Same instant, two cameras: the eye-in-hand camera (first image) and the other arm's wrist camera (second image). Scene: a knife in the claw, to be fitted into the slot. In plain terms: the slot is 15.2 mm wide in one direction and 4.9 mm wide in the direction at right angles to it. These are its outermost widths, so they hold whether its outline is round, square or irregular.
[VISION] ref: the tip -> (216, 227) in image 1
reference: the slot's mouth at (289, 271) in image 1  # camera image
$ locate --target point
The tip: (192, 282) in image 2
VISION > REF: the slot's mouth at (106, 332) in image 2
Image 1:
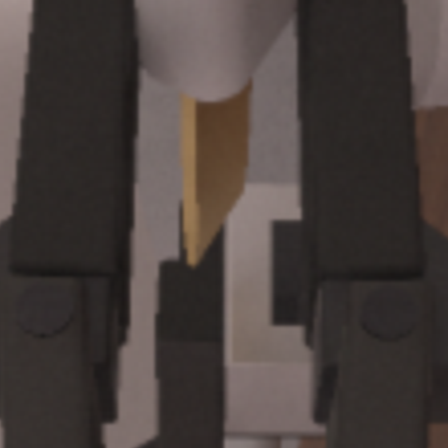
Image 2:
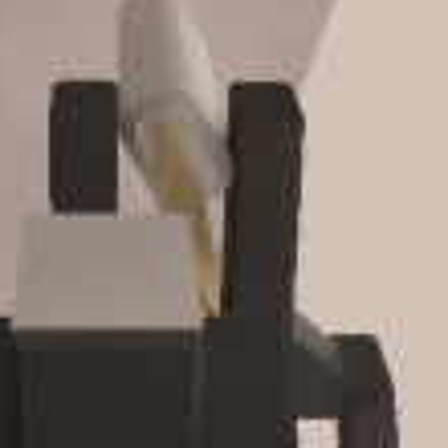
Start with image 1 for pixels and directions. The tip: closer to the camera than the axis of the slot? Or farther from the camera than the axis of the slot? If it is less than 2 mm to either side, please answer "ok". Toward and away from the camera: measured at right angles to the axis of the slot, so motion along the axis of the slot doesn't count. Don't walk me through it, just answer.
ok

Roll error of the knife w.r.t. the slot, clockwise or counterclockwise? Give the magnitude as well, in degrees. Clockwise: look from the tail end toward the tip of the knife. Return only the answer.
29° clockwise

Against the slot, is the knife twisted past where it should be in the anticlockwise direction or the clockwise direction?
clockwise

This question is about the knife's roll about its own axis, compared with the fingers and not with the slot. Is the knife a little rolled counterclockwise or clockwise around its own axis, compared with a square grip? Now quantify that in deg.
29° clockwise

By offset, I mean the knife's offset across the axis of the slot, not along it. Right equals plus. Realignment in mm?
9 mm

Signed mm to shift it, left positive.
-9 mm
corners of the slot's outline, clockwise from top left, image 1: (270, 219), (306, 220), (309, 325), (271, 325)
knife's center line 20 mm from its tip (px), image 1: (217, 142)
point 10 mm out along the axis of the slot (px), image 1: (293, 235)
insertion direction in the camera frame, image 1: [-0.01, 0.59, 0.80]
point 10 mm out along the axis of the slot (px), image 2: (106, 290)
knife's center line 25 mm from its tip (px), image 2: (182, 197)
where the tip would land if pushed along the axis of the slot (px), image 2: (198, 333)
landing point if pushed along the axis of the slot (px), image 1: (216, 272)

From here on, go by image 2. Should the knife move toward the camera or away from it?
toward

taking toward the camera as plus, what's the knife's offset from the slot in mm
-1 mm
